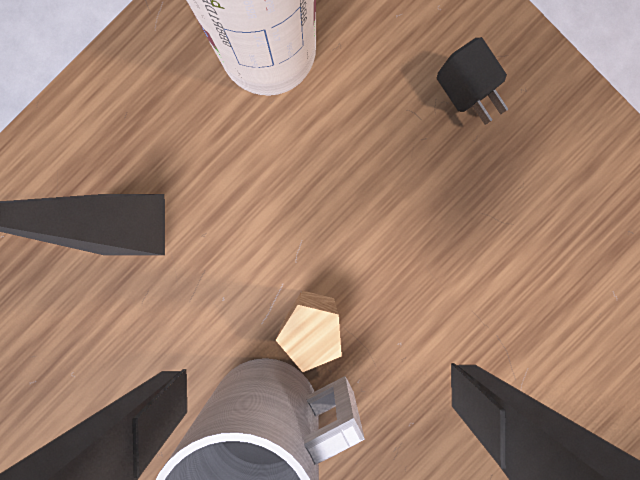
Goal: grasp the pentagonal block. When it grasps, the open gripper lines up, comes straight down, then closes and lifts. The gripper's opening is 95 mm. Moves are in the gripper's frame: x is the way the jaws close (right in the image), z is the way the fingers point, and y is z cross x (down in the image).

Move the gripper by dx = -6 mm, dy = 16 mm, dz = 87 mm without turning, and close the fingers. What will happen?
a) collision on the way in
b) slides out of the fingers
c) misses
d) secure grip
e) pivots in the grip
d

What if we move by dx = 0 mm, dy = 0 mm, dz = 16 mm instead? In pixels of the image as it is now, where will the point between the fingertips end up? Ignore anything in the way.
[319, 366]

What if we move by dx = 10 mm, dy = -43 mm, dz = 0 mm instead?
[346, 266]
